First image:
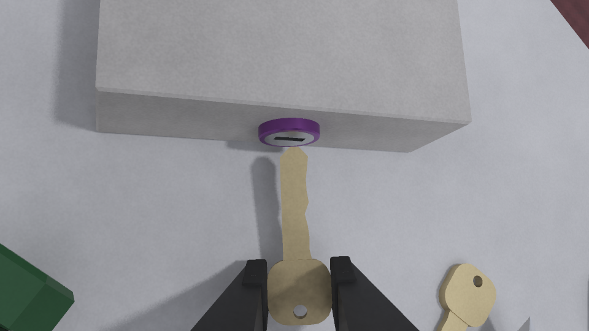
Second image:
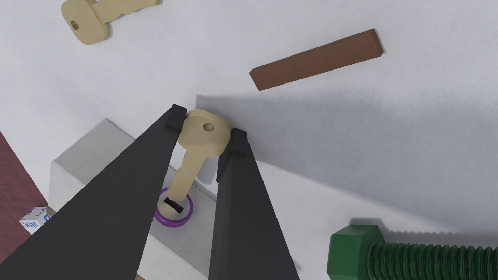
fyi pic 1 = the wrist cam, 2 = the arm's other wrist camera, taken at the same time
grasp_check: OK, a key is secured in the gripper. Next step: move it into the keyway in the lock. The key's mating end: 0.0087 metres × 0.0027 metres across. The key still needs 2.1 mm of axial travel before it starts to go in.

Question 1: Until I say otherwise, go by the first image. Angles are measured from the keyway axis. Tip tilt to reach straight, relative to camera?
9° away from the camera.

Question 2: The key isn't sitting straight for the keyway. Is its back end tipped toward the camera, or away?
Away

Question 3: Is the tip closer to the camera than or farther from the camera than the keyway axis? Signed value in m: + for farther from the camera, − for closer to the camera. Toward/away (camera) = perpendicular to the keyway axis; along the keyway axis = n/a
0.002

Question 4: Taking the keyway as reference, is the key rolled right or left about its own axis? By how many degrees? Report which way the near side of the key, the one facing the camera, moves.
Left, 20°

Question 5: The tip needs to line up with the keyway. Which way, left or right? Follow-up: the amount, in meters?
Left, 0.001 m

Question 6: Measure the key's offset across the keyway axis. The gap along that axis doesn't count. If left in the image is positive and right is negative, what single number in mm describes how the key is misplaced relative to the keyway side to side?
-1 mm
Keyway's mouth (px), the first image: (289, 138)
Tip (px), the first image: (294, 147)
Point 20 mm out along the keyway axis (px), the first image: (291, 205)
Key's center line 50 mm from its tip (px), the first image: (300, 318)
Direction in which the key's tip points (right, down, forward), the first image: [-0.04, -1.00, 0.08]
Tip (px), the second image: (173, 198)
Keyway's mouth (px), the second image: (173, 204)
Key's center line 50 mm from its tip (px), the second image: (211, 120)
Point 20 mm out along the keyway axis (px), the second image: (185, 183)
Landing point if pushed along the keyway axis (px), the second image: (172, 200)
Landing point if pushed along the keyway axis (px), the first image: (293, 140)

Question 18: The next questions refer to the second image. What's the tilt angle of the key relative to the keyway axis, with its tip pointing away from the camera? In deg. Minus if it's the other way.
-9
